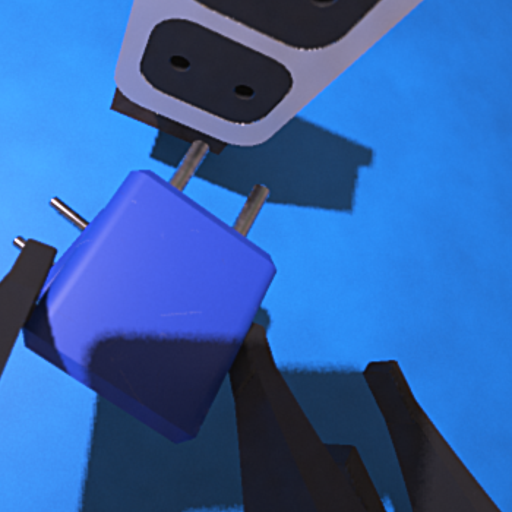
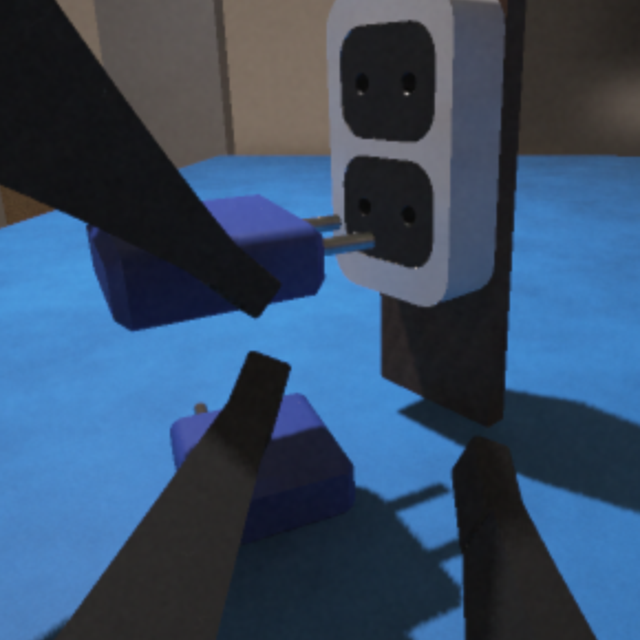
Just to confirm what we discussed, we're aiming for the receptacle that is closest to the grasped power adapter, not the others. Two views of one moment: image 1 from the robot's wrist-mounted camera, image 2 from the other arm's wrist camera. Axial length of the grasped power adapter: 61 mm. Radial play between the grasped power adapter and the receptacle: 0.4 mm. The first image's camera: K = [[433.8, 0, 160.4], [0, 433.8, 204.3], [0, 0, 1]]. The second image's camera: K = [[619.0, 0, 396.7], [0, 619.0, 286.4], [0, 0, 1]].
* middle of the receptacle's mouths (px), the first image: (212, 78)
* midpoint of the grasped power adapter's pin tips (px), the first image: (232, 166)
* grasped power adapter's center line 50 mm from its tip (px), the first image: (126, 344)
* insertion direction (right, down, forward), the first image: [0.30, -0.88, 0.36]
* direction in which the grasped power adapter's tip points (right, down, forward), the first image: [0.51, -0.78, 0.37]
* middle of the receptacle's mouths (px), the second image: (385, 211)
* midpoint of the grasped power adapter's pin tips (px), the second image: (354, 230)
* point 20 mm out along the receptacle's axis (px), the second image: (332, 221)
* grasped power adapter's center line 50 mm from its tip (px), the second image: (151, 261)
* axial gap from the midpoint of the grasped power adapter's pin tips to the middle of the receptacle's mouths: 22.2 mm
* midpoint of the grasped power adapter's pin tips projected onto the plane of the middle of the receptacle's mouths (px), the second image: (414, 217)
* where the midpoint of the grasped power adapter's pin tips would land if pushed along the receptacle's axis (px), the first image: (252, 96)
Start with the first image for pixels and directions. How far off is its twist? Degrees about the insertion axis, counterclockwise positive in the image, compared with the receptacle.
-3
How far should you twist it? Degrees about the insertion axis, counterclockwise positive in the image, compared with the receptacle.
+3
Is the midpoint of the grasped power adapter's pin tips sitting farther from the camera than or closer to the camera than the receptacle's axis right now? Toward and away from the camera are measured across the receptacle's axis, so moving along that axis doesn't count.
farther
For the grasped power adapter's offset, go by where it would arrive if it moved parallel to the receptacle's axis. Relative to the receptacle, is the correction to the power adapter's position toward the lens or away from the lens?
Toward the lens
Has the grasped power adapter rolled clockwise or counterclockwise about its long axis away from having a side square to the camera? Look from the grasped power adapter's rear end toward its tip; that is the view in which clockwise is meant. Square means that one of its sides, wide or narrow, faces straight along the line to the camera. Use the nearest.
clockwise
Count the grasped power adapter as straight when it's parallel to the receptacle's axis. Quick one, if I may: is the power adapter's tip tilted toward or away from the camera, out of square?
Away
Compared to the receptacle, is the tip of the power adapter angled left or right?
Right.
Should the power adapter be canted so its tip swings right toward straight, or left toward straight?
Left
